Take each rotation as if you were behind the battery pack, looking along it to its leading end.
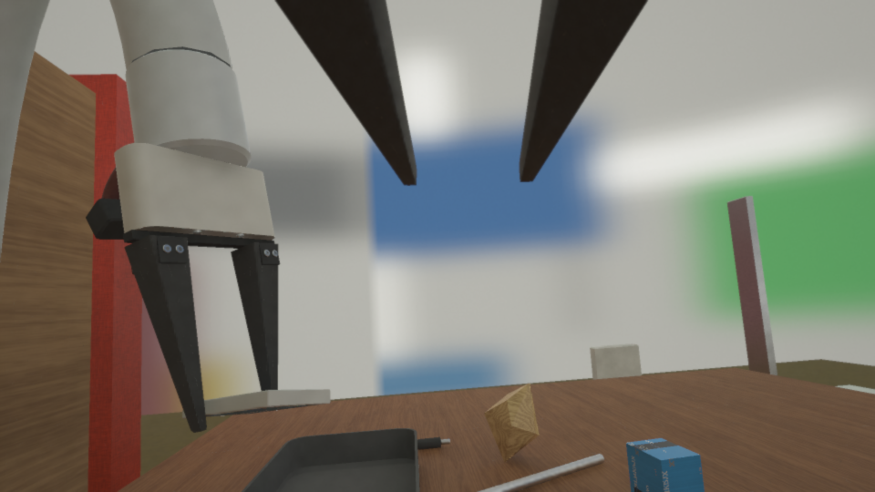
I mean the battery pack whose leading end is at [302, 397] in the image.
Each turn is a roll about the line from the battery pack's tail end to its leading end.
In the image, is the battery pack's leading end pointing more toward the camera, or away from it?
toward
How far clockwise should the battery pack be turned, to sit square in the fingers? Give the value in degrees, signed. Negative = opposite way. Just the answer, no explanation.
12
